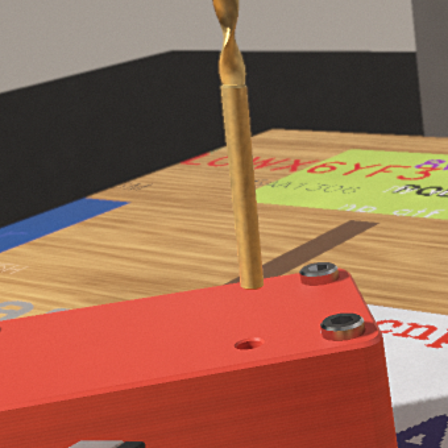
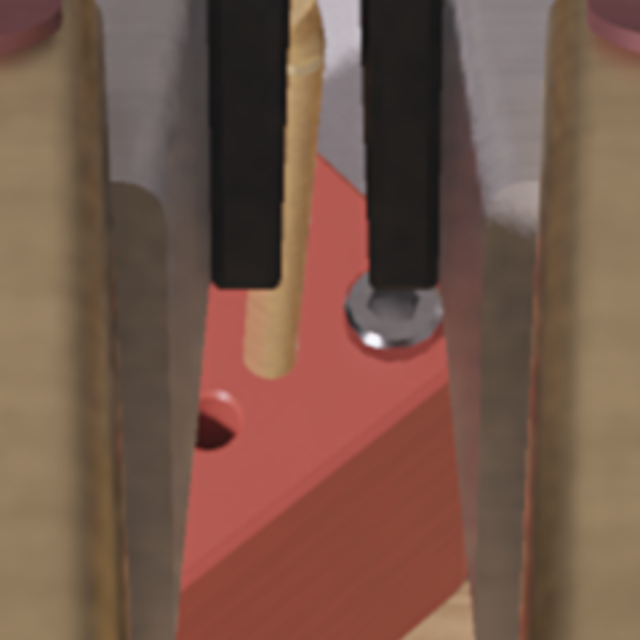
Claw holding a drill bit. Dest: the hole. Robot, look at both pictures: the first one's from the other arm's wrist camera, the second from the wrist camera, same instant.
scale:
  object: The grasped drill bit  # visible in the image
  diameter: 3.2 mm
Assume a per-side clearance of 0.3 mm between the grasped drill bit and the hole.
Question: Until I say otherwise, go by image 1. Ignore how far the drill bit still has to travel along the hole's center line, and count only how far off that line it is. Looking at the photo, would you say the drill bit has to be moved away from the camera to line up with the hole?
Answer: Yes
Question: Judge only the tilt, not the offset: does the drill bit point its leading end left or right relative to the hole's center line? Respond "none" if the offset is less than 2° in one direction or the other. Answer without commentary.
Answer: Left
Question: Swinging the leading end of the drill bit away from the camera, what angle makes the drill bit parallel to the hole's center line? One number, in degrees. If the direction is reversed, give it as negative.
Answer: 1
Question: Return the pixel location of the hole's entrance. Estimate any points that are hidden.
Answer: (249, 343)
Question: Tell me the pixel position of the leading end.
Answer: (252, 287)
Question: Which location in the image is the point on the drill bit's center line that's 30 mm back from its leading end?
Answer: (230, 54)
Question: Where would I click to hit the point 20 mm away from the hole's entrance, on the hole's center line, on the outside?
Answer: (221, 207)
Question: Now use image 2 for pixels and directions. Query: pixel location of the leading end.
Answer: (270, 359)
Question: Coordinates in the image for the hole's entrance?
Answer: (209, 420)
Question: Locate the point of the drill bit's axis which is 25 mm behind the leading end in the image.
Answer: (294, 68)
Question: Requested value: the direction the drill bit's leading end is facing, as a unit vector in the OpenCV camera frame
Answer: [-0.07, 0.77, 0.63]
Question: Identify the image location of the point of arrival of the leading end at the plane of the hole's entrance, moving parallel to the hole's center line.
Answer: (272, 444)
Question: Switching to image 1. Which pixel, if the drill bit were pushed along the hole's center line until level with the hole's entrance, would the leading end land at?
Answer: (265, 350)
